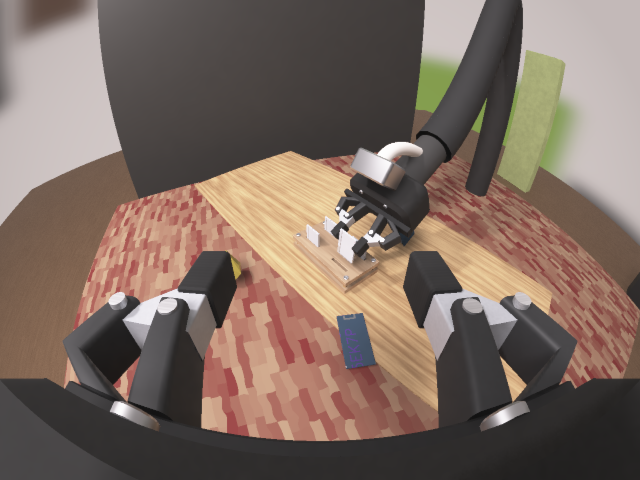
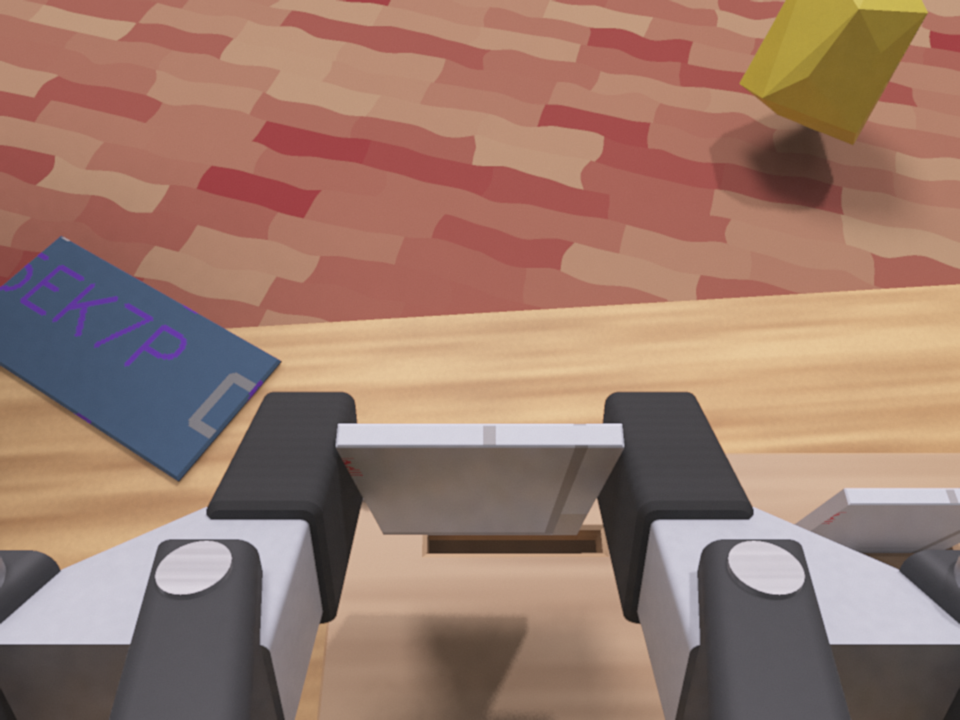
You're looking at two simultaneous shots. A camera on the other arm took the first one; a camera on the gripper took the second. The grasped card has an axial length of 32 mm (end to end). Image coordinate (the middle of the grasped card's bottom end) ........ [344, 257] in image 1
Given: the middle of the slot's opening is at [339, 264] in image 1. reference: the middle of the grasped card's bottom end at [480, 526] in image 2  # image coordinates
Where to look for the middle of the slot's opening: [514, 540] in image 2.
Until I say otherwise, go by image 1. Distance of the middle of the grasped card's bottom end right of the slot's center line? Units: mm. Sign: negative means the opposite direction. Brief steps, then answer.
Lower end at [344, 257], slot at [339, 264]
Gap along the axis ≈ 13.9 mm
Pushed straight in, it lands at [343, 266]
Its miss has a component of 4.5 px right
Scale that way ≈ 0.87 px/mm
Offset = 4.5 / 0.87 = 5.2 mm
Answer: 5.2
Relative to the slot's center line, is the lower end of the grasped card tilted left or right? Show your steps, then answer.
Lower end at [344, 257]
30 mm back along its center line: [348, 236]
If it were straight, that would be at [346, 236]
The difference has a component of 1.4 px right
At about 0.97 px/mm, that's 1.4 / 0.97 = 1.4 mm
Its tail end leans asin(1.4 / 30) = 3° that way, so its lower end points left
Answer: Left
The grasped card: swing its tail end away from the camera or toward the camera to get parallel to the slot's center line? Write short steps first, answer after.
Lower end at [344, 257]
30 mm back along its center line: [348, 236]
If it were straight, that would be at [346, 236]
The difference has a component of 0.5 px away from the camera
At about 0.62 px/mm, that's 0.5 / 0.62 = 0.8 mm
Its tail end leans asin(0.8 / 30) = 2° that way, so its lower end points toward the camera
Answer: Toward
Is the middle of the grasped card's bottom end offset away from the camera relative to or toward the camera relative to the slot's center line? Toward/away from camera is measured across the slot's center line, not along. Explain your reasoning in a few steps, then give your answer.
Image 1: lower end at [344, 257], slot at [339, 264]
Image 2: lower end at [480, 526], slot at [514, 540]
Let g be the gap along the axis, d the offset away from image 1's camera, and s the offset to the right in image 1
s ≈ 5.2 mm
In image 1 it looks 8.1 mm out along the axis: 0.7 g + 0.71 d - 0.01 s = 8.1
In image 2 it looks -4.6 mm across the axis (right is positive): 0.85 d - 0.52 s = -4.6
Solving: g = 13.9 mm, d = -2.2 mm
Answer: Toward
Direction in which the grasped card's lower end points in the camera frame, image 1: [-0.06, 0.78, 0.63]
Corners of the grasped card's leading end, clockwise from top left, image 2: [384, 518], [575, 518], [576, 535], [383, 535]
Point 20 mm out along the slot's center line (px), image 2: [524, 494]
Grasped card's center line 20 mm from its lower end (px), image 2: [480, 478]
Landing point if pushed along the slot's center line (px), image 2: [478, 555]
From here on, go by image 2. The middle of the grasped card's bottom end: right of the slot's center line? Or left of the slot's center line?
Left
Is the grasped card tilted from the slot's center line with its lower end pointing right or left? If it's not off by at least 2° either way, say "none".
none
